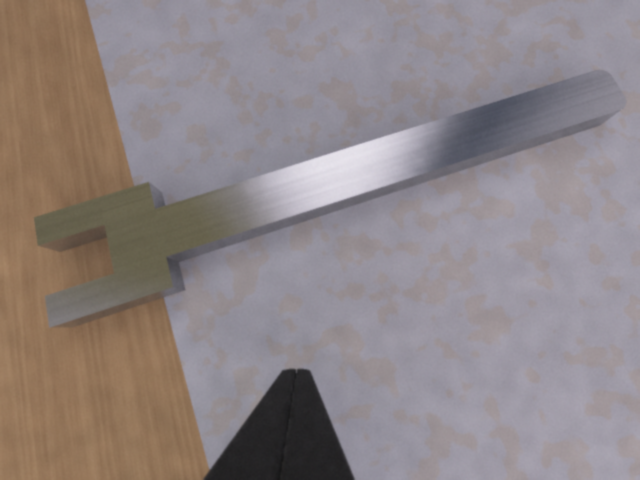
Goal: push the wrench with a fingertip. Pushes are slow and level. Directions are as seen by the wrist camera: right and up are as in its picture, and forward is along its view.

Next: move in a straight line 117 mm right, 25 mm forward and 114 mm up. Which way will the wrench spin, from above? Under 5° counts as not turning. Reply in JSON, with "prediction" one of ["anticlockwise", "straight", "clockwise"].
{"prediction": "anticlockwise"}

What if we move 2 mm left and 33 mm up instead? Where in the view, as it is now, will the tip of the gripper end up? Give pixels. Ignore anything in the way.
(291, 268)

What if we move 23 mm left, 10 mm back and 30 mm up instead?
(212, 282)

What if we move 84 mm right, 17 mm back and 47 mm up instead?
(610, 220)
